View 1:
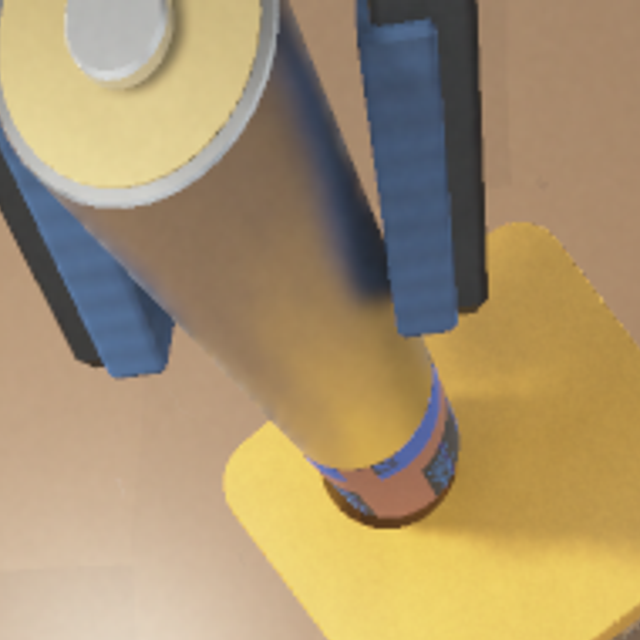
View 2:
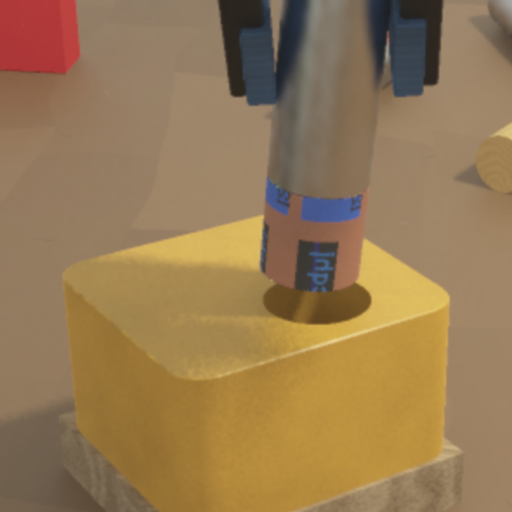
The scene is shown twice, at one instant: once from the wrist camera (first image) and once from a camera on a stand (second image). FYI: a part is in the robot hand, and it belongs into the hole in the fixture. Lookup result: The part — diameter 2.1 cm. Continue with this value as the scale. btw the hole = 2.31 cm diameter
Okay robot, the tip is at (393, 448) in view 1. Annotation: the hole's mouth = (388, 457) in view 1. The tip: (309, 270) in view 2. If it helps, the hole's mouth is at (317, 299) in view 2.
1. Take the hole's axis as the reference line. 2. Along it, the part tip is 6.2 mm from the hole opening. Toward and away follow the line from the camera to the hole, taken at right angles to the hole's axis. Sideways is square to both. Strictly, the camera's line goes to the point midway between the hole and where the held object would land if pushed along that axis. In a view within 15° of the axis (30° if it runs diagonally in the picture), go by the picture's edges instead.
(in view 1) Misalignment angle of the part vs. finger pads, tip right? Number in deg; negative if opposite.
9

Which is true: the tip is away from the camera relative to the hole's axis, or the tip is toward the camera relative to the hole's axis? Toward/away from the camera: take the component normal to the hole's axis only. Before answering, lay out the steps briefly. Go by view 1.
View 1: tip at (393, 448), hole at (388, 457)
View 2: tip at (309, 270), hole at (317, 299)
Let g be the gap along the axis, d the offset away from view 1's camera, and s the offset to the right in view 1
s ≈ 1.2 mm
In view 1 it looks 0.8 mm out along the axis: 0.38 g + 0.92 d - 0.01 s = 0.8
In view 2 it looks 6.1 mm out along the axis: 0.89 g - 0.43 d - 0.13 s = 6.1
Solving: g = 6.2 mm, d = -1.7 mm
Final answer: Toward

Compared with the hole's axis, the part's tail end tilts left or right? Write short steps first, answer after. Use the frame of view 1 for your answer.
Tip at (393, 448)
50 mm back along its center line: (255, 235)
If it were straight, that would be at (307, 225)
The difference has a component of 52.4 px left
At about 11.18 px/mm, that's 52.4 / 11.18 = 4.7 mm
Its tail end leans asin(4.7 / 50) = 5° that way, so its tip points right
Final answer: Left
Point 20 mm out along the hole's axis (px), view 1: (364, 400)
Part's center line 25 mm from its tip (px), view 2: (320, 158)
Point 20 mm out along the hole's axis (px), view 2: (316, 211)
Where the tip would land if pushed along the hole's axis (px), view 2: (309, 296)
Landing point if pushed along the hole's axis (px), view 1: (398, 463)
